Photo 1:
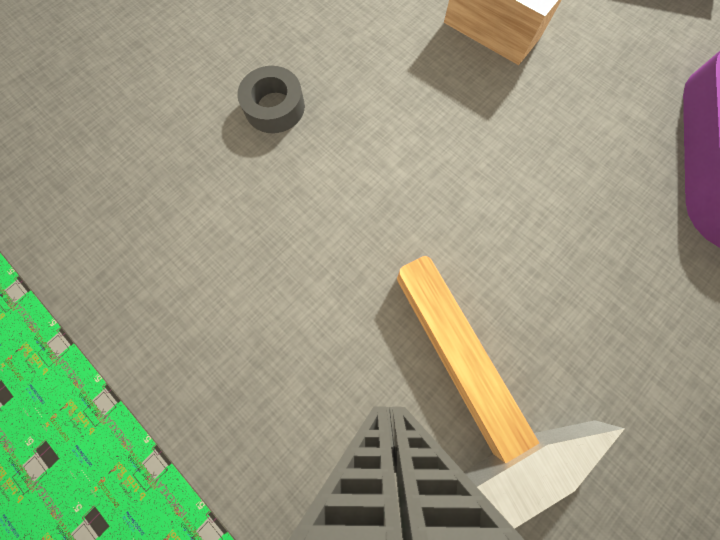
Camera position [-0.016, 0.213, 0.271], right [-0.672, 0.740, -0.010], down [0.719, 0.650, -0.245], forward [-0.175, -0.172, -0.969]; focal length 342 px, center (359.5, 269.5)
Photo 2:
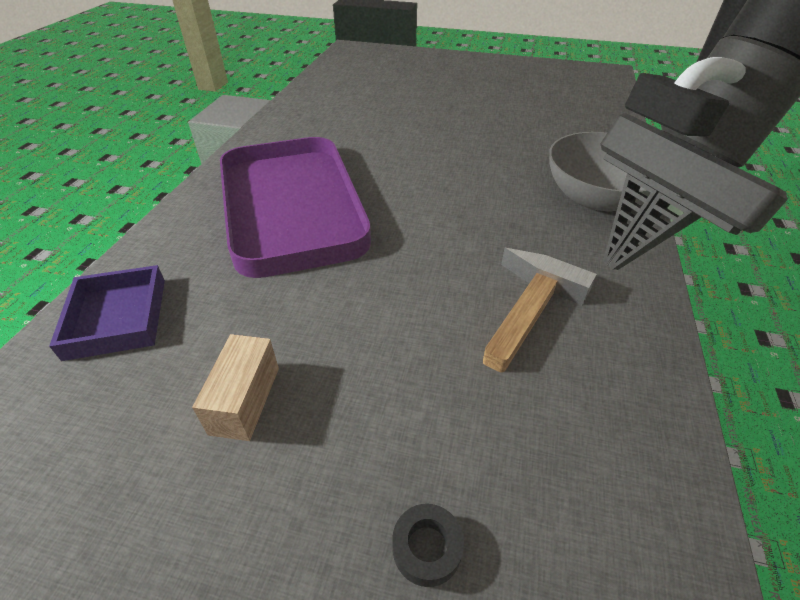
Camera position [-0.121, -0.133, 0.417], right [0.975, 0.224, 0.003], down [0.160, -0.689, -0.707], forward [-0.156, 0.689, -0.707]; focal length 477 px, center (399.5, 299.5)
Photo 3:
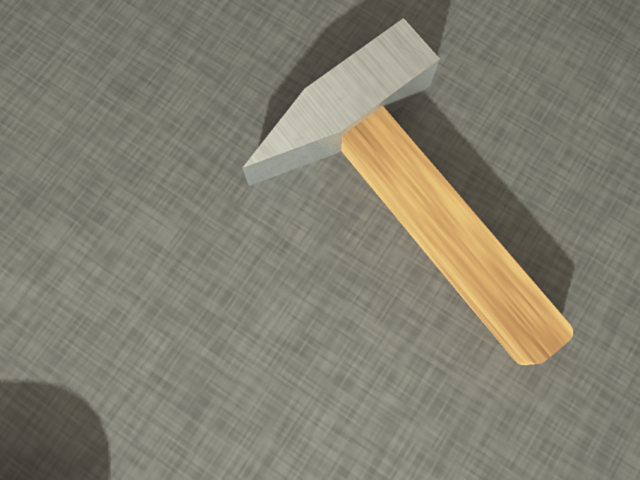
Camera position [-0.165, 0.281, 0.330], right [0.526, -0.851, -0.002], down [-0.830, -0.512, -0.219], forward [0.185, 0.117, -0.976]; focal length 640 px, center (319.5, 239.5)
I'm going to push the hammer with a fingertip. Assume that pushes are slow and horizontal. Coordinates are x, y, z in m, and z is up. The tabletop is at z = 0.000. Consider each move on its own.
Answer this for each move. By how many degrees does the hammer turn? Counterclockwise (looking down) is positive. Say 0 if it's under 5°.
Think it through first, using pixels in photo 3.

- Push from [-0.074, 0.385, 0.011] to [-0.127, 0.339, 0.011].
Center of mass: [358, 111]
Path: [244, 128] to [262, 256]
Looking along the push, its line passes 0.061 m right of the center of mass.
Pushing on the right turns it counterclockwise.
Answer: 19

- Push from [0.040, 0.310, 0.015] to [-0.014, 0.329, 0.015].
Center of mass: [358, 111]
Path: [473, 27] to [392, 88]
Looking along the push, its line passes 0.001 m left of the center of mass.
That leaves almost no lever to turn it.
Answer: 0
